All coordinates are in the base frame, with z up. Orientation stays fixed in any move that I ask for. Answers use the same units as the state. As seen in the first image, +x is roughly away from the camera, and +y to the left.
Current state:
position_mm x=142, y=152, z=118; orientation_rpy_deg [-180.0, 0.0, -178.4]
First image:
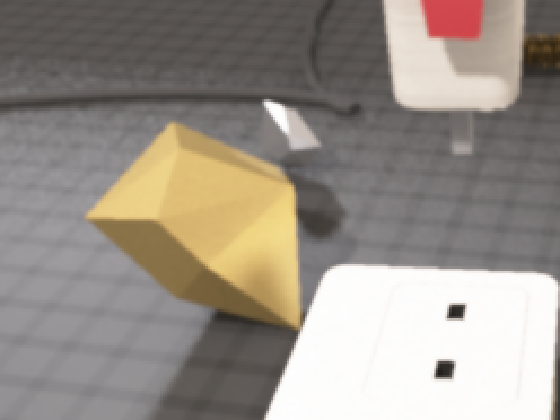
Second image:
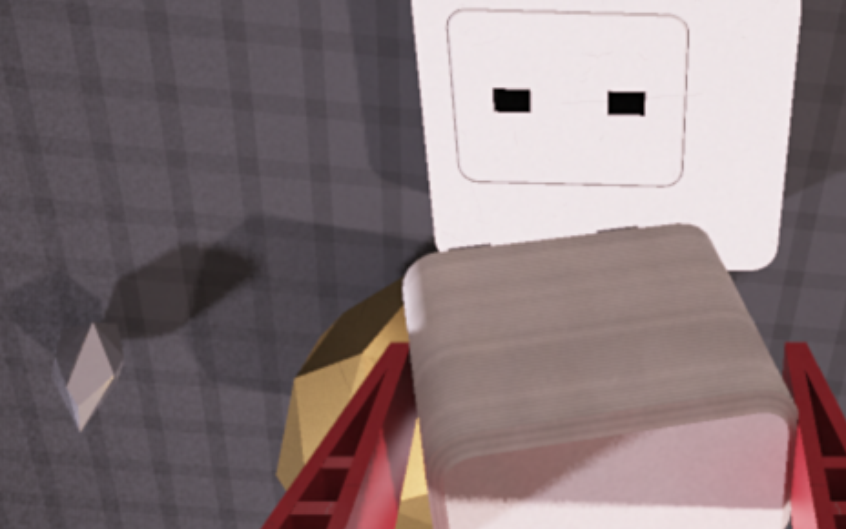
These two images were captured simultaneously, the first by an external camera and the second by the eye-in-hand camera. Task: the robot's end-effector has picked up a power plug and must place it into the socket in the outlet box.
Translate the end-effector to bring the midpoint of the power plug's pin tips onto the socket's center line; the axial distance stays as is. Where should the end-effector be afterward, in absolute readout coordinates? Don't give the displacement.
x=142, y=158, z=118
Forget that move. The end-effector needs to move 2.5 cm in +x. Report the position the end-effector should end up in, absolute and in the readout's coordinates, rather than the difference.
x=167, y=152, z=118
